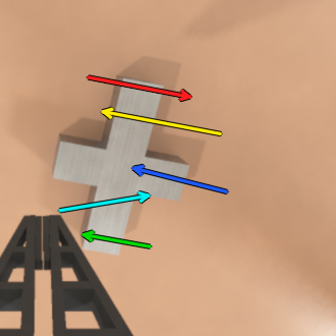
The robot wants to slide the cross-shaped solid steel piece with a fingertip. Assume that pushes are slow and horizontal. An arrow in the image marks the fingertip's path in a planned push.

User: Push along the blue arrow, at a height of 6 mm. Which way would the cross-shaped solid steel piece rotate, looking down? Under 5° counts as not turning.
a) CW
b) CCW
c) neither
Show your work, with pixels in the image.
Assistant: The push goes from (226, 191) to (134, 168).
In the image, it goes mostly left.
The center of mass is at (117, 166).
The push's line passes through the center of mass.
Pushing left, through the center of mass, slides it with almost no turn.
Answer: c
